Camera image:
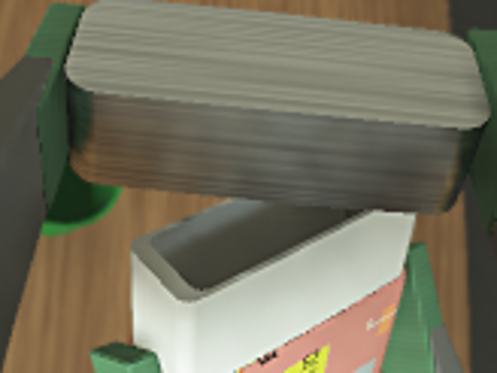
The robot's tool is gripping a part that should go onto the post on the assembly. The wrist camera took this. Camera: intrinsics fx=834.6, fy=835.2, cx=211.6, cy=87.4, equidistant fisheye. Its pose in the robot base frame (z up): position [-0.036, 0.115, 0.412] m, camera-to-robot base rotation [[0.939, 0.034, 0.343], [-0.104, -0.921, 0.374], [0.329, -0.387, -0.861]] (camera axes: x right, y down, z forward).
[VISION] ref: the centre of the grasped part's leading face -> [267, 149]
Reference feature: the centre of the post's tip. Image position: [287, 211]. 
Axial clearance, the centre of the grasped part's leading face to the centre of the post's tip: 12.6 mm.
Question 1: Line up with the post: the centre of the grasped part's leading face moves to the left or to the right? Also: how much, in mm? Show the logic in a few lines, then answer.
Leading end at [267, 149], post at [287, 211]
Gap along the axis ≈ 12.6 mm
Pushed straight on, it lands at [261, 216]
Its miss has a component of 26.1 px to the left
Scale that way ≈ 6.58 px/mm
Offset = 26.1 / 6.58 = 4.0 mm
Answer: 4.0 mm right

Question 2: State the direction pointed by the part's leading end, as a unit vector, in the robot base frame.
[0.17, -0.47, -0.87]

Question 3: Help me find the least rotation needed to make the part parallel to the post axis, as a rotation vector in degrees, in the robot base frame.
[-8, -1, -1]

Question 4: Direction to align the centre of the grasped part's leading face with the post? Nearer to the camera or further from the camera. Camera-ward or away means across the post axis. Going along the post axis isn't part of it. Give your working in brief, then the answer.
Leading end at [267, 149], post at [287, 211]
Gap along the axis ≈ 12.6 mm
Pushed straight on, it lands at [261, 216]
Its miss has a component of 7.6 px nearer to the camera
Scale that way ≈ 4.21 px/mm
Offset = 7.6 / 4.21 = 1.8 mm
Answer: Further

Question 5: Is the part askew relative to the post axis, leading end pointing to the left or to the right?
Left

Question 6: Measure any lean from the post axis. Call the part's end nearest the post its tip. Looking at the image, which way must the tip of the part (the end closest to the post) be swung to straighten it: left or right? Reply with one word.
right

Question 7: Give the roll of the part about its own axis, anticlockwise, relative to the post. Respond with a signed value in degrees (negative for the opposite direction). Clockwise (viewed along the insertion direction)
-39

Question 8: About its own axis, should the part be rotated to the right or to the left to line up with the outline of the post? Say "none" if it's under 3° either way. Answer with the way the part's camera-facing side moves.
Right

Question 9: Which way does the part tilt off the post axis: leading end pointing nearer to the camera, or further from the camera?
Further

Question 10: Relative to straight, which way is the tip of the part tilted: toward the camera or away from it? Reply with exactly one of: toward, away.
away
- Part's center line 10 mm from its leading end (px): [276, 95]
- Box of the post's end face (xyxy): [124, 137, 429, 307]
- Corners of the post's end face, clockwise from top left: [124, 243], [365, 137], [429, 181], [184, 307]
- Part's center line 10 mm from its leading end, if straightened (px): [273, 89]
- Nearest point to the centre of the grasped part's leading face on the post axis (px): [295, 144]
